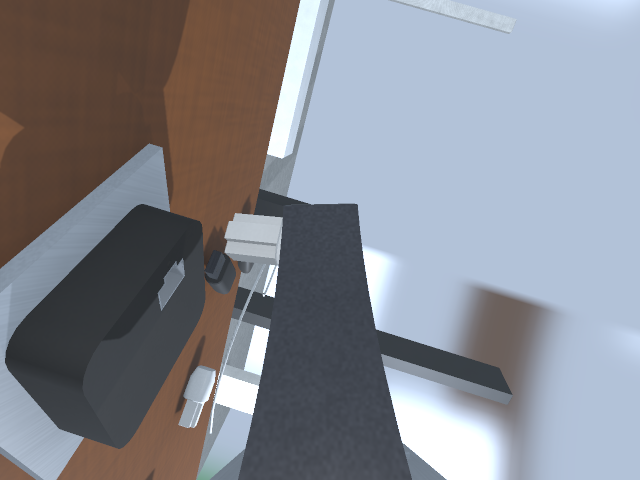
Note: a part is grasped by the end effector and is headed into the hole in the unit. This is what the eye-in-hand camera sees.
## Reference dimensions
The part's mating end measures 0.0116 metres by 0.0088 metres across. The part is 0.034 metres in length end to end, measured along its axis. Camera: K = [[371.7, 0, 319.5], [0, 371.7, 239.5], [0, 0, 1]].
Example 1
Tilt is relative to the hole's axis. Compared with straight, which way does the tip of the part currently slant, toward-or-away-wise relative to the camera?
Away from the camera
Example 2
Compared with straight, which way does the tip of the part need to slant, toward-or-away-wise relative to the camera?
Toward the camera
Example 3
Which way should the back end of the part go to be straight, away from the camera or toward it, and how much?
Away from the camera, 11.6 degrees.
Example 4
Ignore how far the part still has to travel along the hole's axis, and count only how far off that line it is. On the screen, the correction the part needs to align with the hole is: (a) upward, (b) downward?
(b) downward
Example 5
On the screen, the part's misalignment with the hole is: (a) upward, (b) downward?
(a) upward
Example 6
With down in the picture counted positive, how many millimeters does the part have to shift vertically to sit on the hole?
17.3 mm
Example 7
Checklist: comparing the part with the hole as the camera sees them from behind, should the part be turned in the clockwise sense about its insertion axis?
Yes
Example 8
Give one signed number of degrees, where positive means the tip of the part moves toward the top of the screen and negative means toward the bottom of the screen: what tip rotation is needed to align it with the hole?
9.4
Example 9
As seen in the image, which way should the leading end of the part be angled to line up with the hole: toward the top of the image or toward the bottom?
top
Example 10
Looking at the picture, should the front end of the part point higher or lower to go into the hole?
higher
